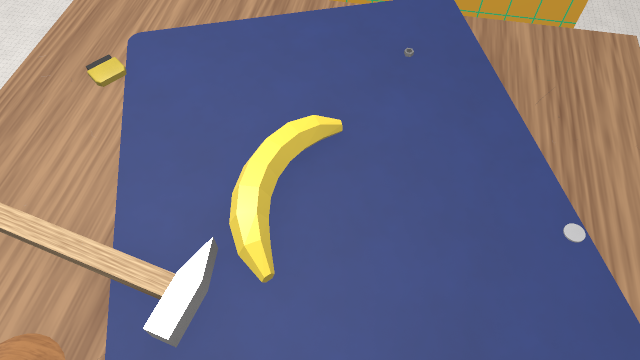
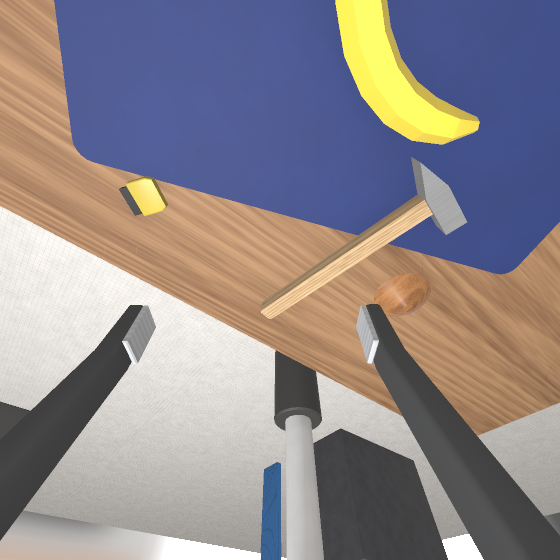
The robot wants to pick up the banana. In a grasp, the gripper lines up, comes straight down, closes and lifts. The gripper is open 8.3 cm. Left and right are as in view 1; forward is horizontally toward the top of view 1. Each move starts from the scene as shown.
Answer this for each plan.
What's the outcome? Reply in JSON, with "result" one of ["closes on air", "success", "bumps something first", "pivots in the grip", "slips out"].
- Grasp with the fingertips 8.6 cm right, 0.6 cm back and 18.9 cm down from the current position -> {"result": "bumps something first"}
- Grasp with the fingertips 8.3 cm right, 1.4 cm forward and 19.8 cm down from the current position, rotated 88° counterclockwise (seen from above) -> {"result": "closes on air"}
